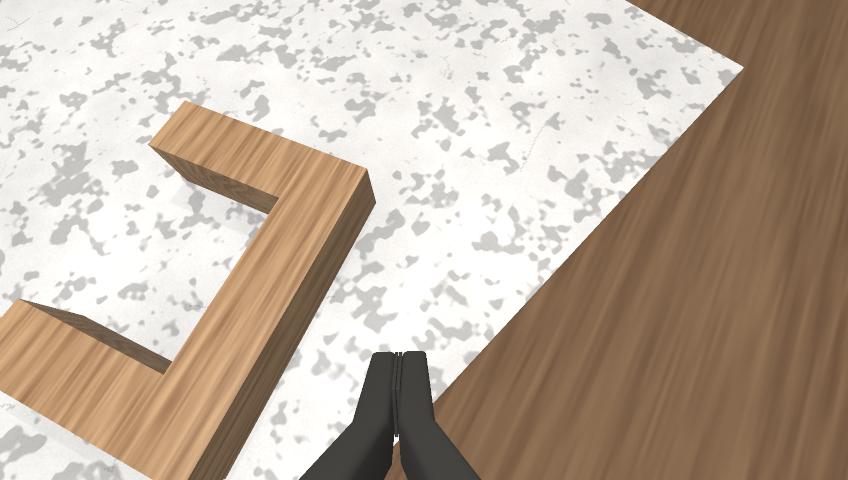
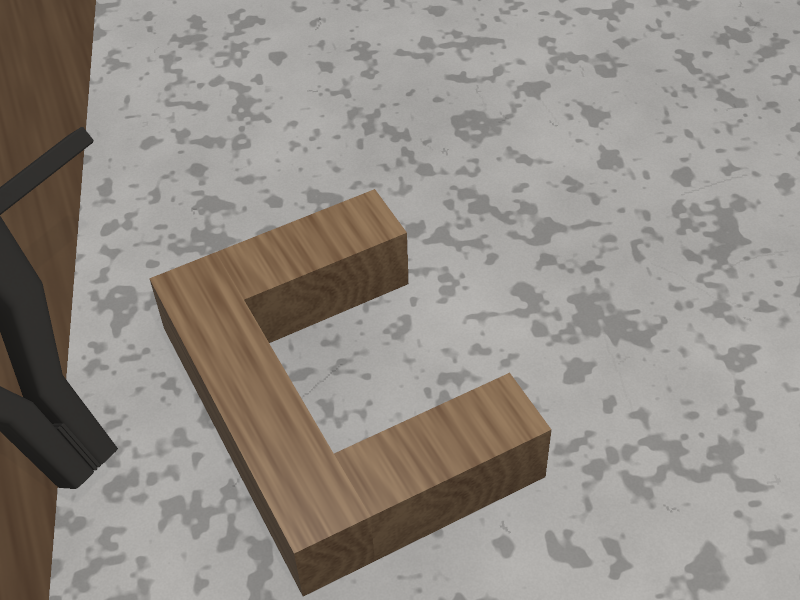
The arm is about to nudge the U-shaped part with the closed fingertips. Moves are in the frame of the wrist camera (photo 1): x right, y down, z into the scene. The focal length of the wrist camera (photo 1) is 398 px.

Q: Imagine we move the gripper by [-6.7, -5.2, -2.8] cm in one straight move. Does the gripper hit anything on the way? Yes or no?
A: No

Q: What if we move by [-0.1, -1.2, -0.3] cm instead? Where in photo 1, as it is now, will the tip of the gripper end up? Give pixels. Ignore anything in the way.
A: [396, 341]

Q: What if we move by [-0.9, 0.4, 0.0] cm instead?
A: [373, 386]

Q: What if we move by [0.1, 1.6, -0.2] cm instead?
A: [403, 425]

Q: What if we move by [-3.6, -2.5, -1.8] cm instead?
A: [273, 307]

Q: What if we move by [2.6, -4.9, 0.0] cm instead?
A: [478, 228]

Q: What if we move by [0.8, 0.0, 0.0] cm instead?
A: [423, 374]

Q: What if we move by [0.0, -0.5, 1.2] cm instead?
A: [402, 349]
